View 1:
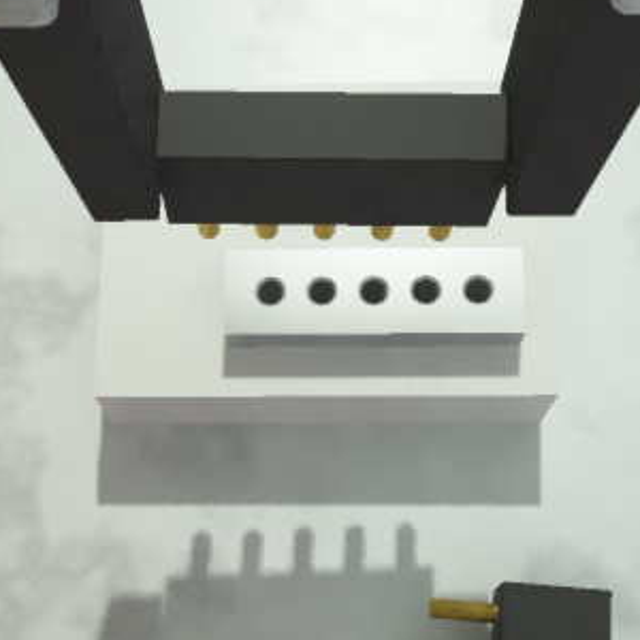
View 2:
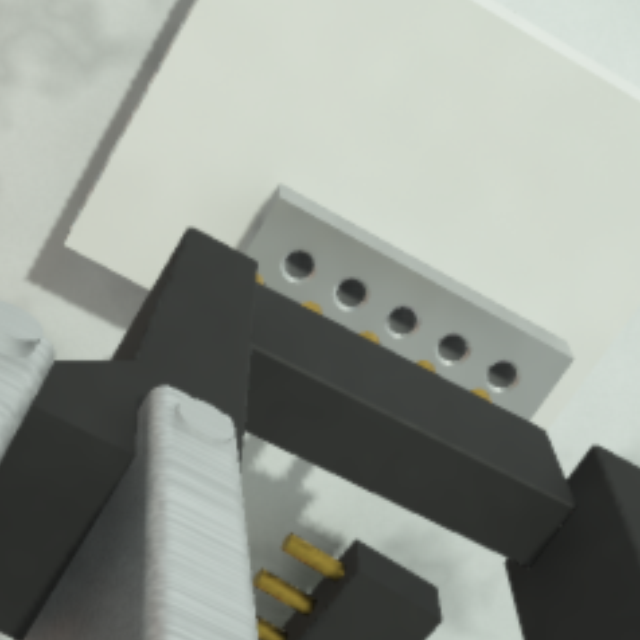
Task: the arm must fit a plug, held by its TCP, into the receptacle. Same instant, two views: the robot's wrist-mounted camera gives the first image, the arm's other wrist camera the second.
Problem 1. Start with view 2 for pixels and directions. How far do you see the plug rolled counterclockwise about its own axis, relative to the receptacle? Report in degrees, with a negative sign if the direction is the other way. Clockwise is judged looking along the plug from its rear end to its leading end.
0
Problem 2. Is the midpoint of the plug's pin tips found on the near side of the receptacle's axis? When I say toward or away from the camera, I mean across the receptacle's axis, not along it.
Yes
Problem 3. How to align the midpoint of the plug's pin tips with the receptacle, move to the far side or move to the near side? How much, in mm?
Far side, 6 mm
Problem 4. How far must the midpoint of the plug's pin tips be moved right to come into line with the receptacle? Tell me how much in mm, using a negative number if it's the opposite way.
5
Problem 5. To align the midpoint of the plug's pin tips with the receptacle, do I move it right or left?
Right
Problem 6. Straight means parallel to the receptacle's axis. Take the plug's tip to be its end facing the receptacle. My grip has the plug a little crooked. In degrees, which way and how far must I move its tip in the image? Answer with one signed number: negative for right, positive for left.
-2°
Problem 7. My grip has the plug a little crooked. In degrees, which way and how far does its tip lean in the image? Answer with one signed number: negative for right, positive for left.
2°
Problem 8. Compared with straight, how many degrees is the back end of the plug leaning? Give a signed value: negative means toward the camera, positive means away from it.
+2°
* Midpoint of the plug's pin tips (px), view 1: (324, 230)
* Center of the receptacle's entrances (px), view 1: (373, 290)
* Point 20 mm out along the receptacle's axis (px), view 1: (379, 233)
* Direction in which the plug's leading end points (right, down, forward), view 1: [0.00, 0.26, 0.97]
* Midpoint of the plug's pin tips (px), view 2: (366, 343)
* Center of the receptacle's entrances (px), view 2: (402, 322)
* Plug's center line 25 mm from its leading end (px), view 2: (387, 448)
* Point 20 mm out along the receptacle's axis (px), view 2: (414, 388)
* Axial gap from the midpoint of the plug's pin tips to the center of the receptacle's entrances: 18 mm
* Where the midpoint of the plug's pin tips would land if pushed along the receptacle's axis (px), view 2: (360, 286)
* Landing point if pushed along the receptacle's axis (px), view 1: (325, 281)
